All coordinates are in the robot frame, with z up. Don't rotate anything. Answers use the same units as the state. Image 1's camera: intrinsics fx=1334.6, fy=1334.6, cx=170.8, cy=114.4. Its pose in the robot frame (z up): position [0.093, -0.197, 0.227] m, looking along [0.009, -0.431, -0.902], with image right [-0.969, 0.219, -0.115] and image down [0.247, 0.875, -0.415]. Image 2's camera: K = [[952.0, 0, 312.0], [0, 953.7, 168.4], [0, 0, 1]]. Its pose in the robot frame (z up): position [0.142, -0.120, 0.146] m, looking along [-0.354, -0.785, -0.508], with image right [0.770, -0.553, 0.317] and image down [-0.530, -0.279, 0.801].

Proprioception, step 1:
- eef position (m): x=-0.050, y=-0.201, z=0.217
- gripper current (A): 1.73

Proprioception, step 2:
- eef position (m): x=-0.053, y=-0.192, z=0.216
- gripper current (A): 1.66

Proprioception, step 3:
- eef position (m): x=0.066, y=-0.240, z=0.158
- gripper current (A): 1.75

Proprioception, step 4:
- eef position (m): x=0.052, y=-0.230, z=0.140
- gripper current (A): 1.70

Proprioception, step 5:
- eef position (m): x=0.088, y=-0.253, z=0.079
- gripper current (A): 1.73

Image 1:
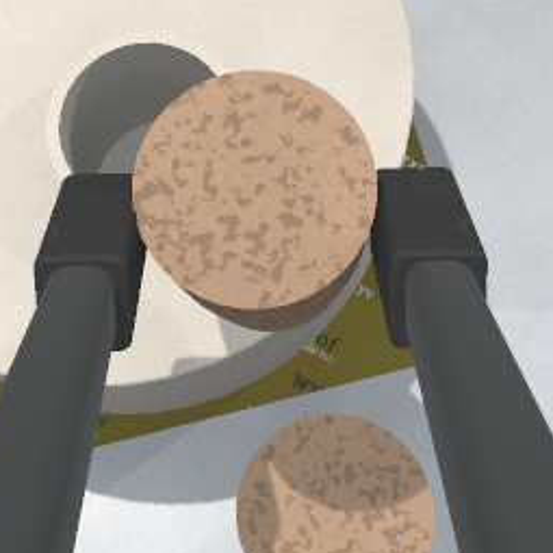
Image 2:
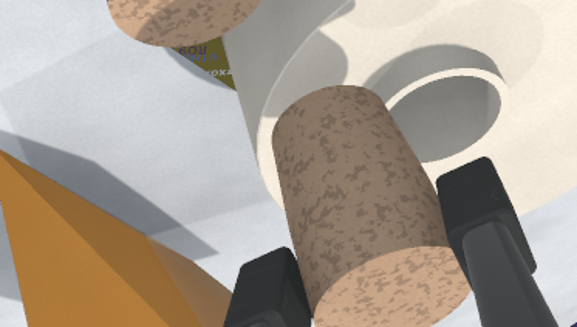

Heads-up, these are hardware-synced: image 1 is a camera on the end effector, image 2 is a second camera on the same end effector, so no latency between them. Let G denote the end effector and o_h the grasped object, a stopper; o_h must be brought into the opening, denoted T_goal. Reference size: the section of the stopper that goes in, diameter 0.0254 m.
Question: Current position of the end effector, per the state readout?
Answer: x=0.088, y=-0.253, z=0.079
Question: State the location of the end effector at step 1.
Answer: x=-0.050, y=-0.201, z=0.217
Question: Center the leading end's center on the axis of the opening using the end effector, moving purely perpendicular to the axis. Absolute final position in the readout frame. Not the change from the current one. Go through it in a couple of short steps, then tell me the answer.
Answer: Now at x=0.088, y=-0.253, z=0.079
Move by x=0.013, y=-0.024, z=0.003
x: 0.088 + 0.013 = 0.101
y: -0.253 - 0.024 = -0.277
z: 0.079 + 0.003 = 0.082
Final answer: x=0.101, y=-0.277, z=0.082
